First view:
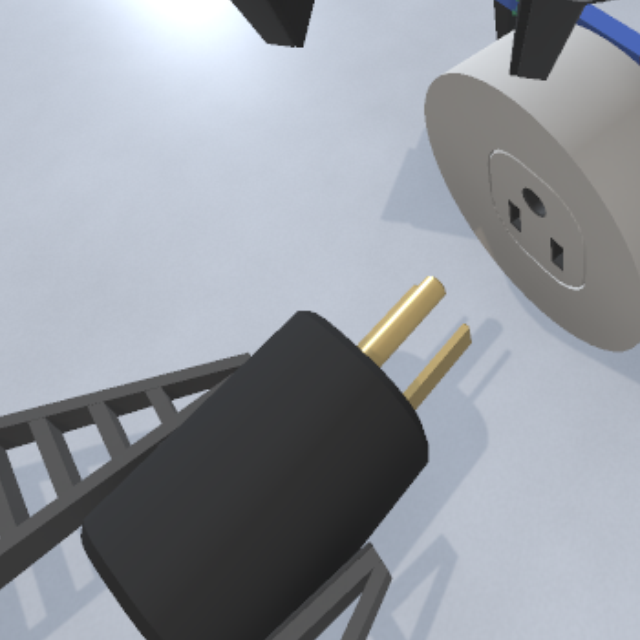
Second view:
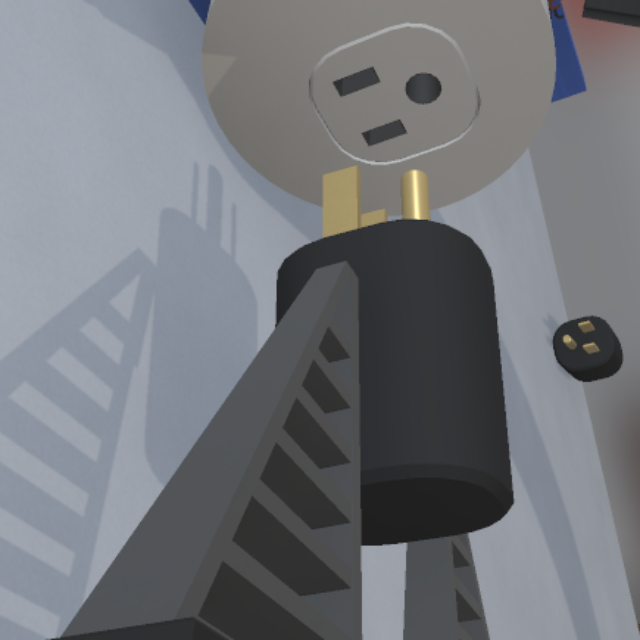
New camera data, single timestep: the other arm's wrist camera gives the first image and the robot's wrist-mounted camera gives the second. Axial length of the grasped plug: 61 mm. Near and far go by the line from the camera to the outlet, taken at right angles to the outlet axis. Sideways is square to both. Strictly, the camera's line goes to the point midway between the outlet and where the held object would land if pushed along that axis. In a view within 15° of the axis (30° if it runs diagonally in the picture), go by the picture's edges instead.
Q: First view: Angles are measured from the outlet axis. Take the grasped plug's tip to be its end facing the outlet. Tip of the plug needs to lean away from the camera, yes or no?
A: No

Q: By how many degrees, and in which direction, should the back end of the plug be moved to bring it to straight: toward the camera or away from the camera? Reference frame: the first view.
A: 3°, away from the camera

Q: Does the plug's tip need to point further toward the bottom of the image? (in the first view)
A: Yes

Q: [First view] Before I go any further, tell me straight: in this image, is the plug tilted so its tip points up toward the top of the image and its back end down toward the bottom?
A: Yes

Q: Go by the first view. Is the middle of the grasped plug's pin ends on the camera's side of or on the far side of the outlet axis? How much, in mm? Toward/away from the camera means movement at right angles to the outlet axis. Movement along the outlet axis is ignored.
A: far side, 2 mm

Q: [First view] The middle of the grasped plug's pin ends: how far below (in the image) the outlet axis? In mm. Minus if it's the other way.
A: 1
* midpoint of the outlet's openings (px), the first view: [534, 220]
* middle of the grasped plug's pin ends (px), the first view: [441, 299]
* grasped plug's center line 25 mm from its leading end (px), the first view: [341, 409]
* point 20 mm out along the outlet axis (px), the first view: [457, 282]
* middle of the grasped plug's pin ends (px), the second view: [382, 185]
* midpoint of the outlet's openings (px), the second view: [395, 99]
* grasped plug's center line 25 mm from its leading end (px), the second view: [386, 307]
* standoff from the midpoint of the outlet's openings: 24 mm
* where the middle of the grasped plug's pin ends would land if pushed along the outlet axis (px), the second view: [384, 101]
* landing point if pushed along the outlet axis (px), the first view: [533, 225]

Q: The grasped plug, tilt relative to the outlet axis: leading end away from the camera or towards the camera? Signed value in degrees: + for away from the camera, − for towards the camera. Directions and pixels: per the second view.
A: -9
